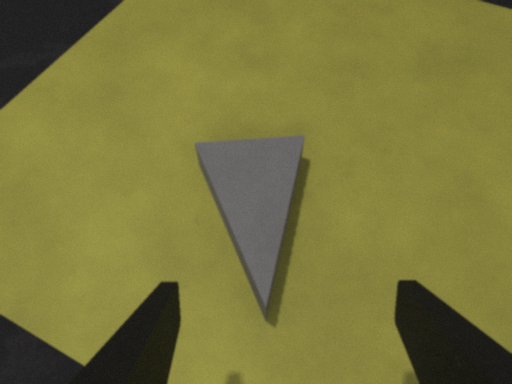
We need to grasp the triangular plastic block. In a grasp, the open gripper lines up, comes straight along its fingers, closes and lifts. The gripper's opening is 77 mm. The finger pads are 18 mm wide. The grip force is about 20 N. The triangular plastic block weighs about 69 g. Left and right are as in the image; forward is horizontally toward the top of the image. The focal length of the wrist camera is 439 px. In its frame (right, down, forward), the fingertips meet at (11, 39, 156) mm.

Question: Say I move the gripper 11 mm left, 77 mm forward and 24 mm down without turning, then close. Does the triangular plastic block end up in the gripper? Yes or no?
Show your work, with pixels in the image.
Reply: Open fingertips: (179, 167) and (334, 166)
Their height above the table: 51 mm
Way in: clear.
Between the pads: nothing. They close 29 mm to the side of it.
Answer: No

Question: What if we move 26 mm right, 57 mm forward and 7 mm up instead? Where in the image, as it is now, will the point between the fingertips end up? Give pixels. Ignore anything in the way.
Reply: (346, 161)

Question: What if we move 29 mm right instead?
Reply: (369, 300)

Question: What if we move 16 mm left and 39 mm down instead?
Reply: (246, 331)
